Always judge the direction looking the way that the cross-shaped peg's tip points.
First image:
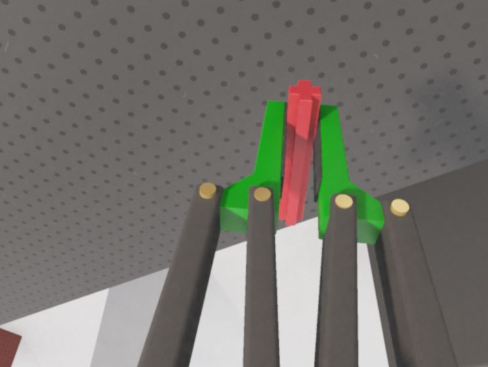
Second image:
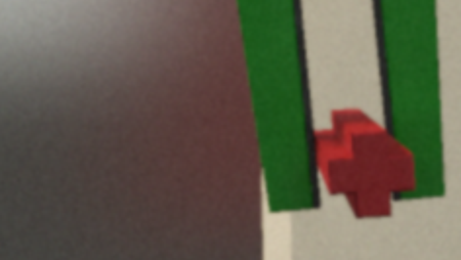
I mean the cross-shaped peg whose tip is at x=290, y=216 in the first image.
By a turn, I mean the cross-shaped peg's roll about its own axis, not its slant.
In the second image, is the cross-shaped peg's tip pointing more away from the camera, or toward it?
toward
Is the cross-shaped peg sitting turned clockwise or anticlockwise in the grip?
anticlockwise
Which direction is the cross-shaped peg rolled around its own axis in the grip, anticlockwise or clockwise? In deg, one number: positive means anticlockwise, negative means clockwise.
2
